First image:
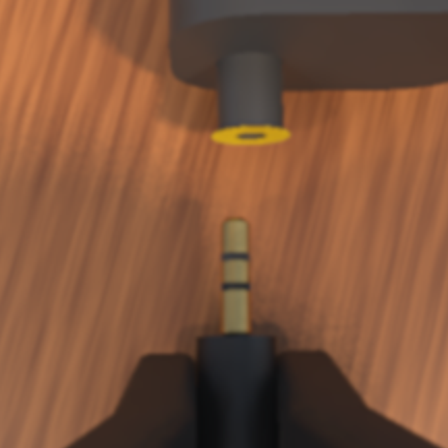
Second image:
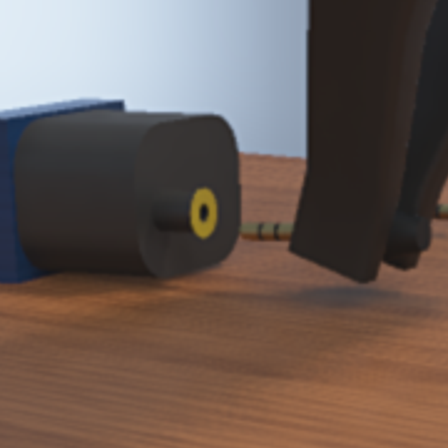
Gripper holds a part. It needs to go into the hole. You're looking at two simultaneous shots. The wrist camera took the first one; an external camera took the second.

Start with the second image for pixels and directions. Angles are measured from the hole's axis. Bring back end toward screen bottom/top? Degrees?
Toward screen bottom, 2°
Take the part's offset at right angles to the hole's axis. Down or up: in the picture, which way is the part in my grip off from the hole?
down
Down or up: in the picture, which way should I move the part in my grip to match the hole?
up
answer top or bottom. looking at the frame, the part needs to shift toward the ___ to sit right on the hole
top
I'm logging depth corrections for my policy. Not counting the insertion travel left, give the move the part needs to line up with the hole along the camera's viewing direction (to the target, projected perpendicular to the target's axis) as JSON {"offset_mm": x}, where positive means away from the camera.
{"offset_mm": 1.6}
